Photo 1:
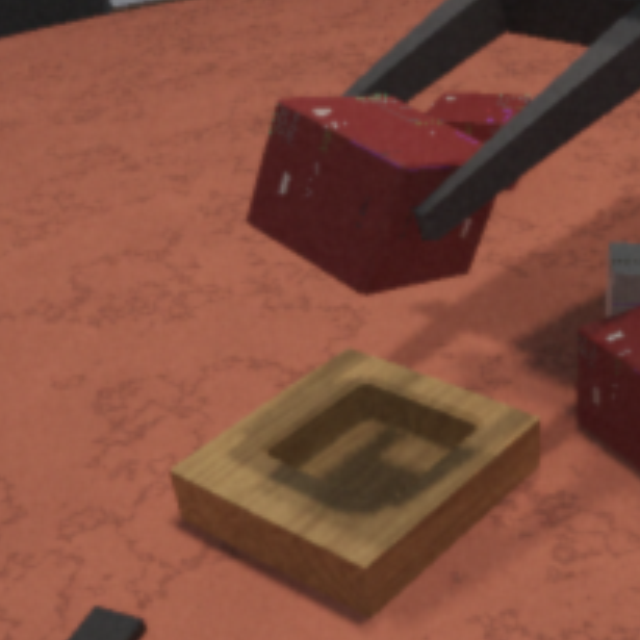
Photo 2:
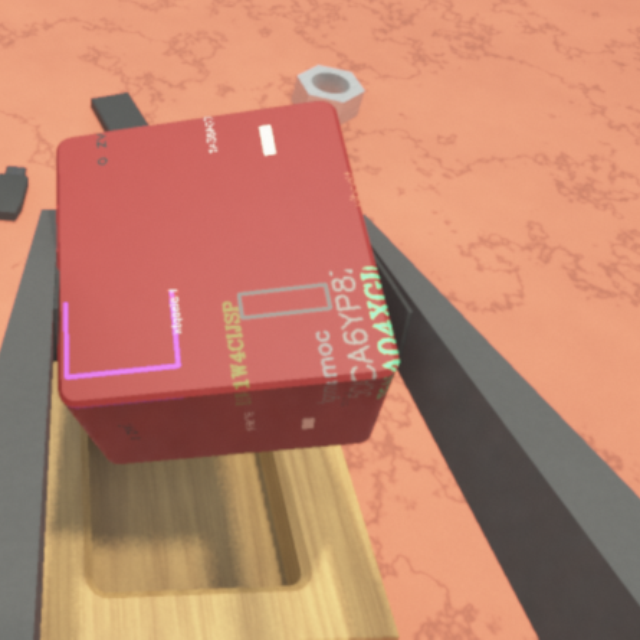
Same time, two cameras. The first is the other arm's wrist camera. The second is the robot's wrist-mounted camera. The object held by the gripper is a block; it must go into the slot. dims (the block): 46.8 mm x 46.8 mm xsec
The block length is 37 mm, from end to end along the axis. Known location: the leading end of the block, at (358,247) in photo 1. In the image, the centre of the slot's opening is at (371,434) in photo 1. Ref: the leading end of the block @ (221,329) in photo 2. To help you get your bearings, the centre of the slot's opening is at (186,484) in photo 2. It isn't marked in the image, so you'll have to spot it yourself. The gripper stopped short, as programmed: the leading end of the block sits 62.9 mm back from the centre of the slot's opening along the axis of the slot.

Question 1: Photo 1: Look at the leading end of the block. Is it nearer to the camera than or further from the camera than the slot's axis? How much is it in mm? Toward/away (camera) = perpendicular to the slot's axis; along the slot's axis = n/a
1 mm further

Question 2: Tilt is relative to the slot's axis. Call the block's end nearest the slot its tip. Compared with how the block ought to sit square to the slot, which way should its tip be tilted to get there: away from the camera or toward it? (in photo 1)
Away from the camera

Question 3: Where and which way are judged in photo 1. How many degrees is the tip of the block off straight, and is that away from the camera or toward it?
2°, toward the camera

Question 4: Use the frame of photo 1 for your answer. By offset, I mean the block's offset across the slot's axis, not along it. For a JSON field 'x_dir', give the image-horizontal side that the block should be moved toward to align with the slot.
left

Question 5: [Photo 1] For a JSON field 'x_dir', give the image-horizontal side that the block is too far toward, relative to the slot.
right

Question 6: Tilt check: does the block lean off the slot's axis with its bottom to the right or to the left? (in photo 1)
left

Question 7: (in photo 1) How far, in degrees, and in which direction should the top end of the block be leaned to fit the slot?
21° to the left

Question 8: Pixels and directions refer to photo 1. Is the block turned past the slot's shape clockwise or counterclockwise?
clockwise

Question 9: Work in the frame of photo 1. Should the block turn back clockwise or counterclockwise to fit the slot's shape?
counterclockwise
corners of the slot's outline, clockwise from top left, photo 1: (262,448), (363,376), (481,421), (381,501)
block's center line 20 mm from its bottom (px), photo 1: (378,182)
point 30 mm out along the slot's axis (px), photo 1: (362,350)
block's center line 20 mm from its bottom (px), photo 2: (213,285)
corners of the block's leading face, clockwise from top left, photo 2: (100,239), (320,211), (369,439), (109,462)
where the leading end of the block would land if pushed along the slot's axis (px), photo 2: (185,492)
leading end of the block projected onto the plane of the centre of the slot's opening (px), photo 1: (377,431)
